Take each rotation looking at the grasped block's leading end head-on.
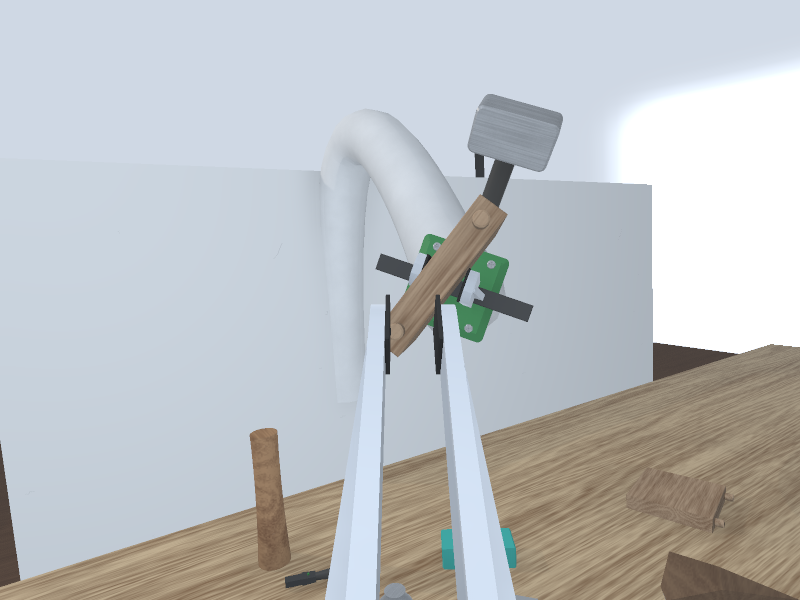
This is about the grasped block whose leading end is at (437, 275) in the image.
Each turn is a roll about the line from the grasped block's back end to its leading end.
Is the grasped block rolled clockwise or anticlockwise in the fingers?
Clockwise
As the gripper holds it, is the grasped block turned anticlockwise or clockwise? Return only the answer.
Clockwise
